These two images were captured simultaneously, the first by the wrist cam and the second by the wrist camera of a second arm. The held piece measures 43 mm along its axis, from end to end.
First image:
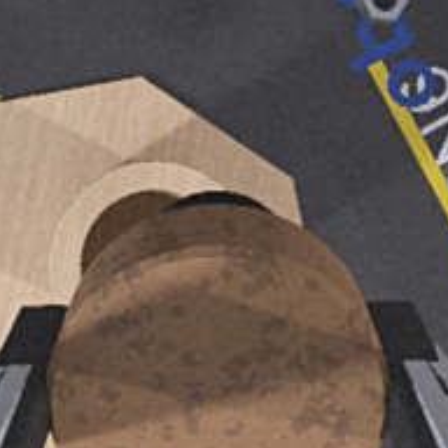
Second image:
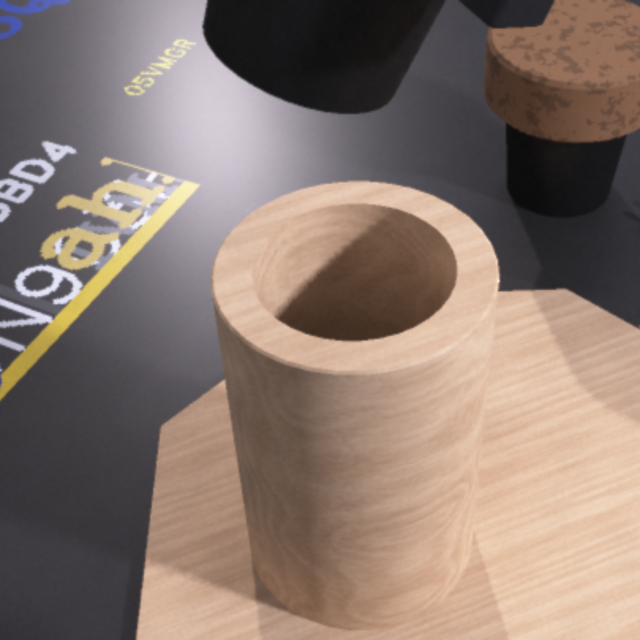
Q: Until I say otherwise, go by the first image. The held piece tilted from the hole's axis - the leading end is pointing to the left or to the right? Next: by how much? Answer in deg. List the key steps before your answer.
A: Leading end at [216, 263]
30 mm back along its center line: [217, 353]
If it were straight, that would be at [252, 281]
The difference has a component of 32.6 px to the left
At about 7.21 px/mm, that's 32.6 / 7.21 = 4.5 mm
Its tail end leans asin(4.5 / 30) = 9° that way, so its leading end points to the right
=> 9° right

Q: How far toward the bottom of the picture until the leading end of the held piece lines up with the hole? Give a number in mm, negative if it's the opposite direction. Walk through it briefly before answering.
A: Leading end at [216, 263], hole at [155, 263]
Gap along the axis ≈ 33.2 mm
Pushed straight in, it lands at [190, 250]
Its miss has a component of 12.2 px toward the top of the picture
Scale that way ≈ 4.8 px/mm
Offset = 12.2 / 4.8 = 2.5 mm
=> 2.5

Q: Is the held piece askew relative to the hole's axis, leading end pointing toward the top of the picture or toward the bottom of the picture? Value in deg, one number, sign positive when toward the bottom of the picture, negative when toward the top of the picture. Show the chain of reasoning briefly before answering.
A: Leading end at [216, 263]
30 mm back along its center line: [217, 353]
If it were straight, that would be at [252, 281]
The difference has a component of 73.8 px toward the bottom of the picture
At about 7.38 px/mm, that's 73.8 / 7.38 = 10.0 mm
Its tail end leans asin(10.0 / 30) = 19° that way, so its leading end points toward the top of the picture
=> -19
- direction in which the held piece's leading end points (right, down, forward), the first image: [0.00, -0.27, 0.96]
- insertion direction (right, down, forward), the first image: [-0.16, 0.06, 0.98]
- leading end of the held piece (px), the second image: [301, 54]
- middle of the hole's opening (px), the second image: [353, 268]
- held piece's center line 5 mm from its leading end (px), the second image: [313, 20]
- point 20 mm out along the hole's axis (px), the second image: [351, 157]
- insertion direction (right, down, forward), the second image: [0.05, 0.68, 0.73]
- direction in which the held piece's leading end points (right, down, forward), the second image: [-0.32, 0.69, 0.65]
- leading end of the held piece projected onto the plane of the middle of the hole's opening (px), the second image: [312, 248]

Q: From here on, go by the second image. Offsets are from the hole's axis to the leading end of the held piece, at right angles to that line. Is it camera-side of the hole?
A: No.

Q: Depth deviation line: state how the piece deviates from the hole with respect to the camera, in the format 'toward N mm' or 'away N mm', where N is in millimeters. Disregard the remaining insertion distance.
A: away 4.8 mm

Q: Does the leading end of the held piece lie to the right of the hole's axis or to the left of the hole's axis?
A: left
